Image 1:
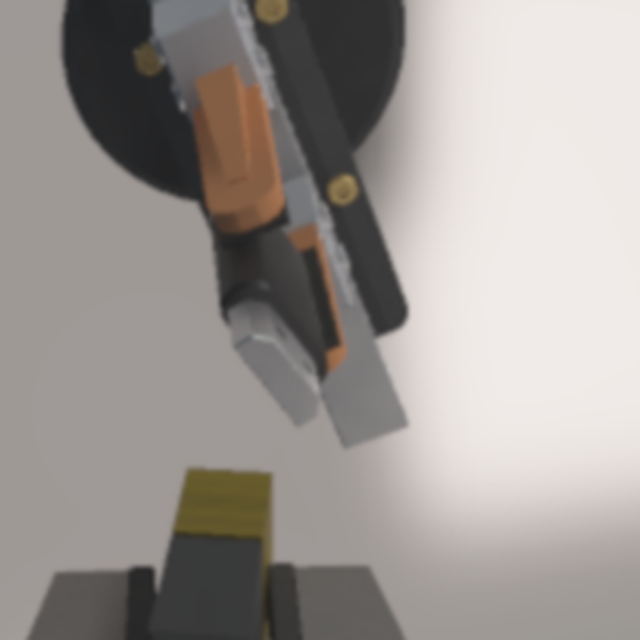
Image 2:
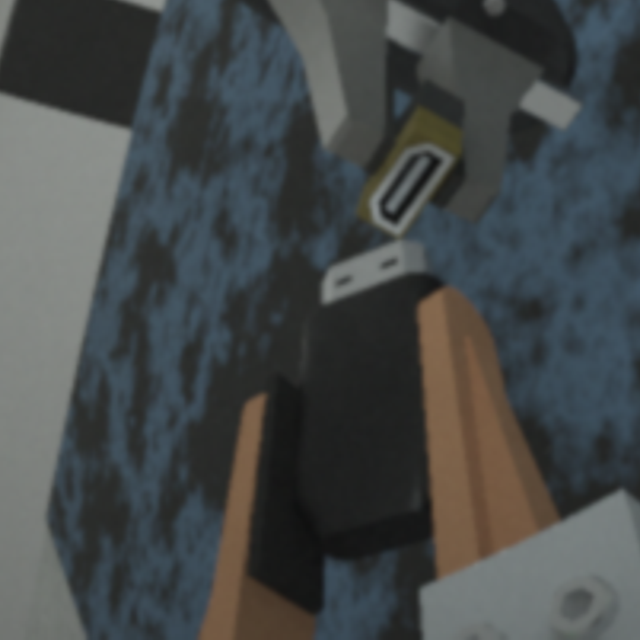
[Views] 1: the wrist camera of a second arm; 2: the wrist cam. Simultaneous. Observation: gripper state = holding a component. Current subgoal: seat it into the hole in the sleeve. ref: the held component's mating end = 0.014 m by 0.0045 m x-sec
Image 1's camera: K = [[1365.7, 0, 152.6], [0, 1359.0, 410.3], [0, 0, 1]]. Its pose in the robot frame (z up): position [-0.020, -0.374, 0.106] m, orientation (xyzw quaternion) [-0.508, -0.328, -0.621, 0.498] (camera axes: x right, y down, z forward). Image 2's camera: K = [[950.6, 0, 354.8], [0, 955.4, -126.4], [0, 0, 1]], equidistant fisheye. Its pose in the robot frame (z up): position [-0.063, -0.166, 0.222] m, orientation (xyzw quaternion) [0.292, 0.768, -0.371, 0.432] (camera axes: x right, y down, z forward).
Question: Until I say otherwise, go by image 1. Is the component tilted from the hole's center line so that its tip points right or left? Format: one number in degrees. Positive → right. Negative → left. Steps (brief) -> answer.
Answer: Tip at (282, 379)
30 mm back along its center line: (261, 264)
If it were straight, that would be at (300, 262)
The difference has a component of 37.5 px left
At about 7.46 px/mm, that's 37.5 / 7.46 = 5.0 mm
Its back end leans asin(5.0 / 30) = 10° that way, so its tip points right
=> 10

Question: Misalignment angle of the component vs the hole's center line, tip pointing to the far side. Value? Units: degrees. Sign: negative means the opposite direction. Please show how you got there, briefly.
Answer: Tip at (282, 379)
30 mm back along its center line: (261, 264)
If it were straight, that would be at (300, 262)
The difference has a component of 6.7 px to the far side
At about 6.62 px/mm, that's 6.7 / 6.62 = 1.0 mm
Its back end leans asin(1.0 / 30) = 2° that way, so its tip points to the near side
=> -2

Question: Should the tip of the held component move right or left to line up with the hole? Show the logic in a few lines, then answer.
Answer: Tip at (282, 379), hole at (230, 541)
Gap along the axis ≈ 28.6 mm
Pushed straight in, it lands at (258, 531)
Its miss has a component of 25.7 px right
Scale that way ≈ 10.09 px/mm
Offset = 25.7 / 10.09 = 2.5 mm
=> left

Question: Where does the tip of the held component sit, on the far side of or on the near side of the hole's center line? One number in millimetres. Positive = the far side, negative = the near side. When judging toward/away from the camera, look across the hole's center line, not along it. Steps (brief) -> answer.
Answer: Image 1: tip at (282, 379), hole at (230, 541)
Image 2: tip at (373, 264), hole at (407, 186)
Let g be the gap along the axis, d the offset away from image 1's camera, and s the offset to the right in image 1
s ≈ 2.5 mm
In image 1 it looks 19.7 mm out along the axis: 0.63 g - 0.77 d + 0.01 s = 19.7
In image 2 it looks 10.8 mm out along the axis: 0.45 g + 0.87 d - 0.2 s = 10.8
Solving: g = 28.9 mm, d = -1.9 mm
=> -1.9

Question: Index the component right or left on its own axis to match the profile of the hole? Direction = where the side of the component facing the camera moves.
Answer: right

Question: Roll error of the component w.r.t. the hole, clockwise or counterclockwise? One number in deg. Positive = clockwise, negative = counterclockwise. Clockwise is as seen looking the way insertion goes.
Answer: 33

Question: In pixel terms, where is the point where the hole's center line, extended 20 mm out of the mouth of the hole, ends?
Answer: (250, 430)

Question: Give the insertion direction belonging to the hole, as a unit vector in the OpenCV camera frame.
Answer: [-0.16, 0.55, -0.82]

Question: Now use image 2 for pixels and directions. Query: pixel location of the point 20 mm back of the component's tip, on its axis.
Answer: (376, 370)

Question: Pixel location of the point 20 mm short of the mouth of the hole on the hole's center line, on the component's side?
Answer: (393, 250)

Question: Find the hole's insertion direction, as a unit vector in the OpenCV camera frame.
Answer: [0.14, -0.14, 0.98]

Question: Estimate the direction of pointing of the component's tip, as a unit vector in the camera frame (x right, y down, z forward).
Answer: [0.00, -0.23, 0.97]

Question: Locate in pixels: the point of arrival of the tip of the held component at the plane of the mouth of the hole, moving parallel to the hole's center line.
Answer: (397, 170)

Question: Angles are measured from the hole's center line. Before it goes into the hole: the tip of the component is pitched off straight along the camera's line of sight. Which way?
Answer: Toward the lens

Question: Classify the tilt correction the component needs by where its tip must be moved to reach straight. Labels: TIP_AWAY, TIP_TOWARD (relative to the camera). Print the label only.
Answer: TIP_AWAY
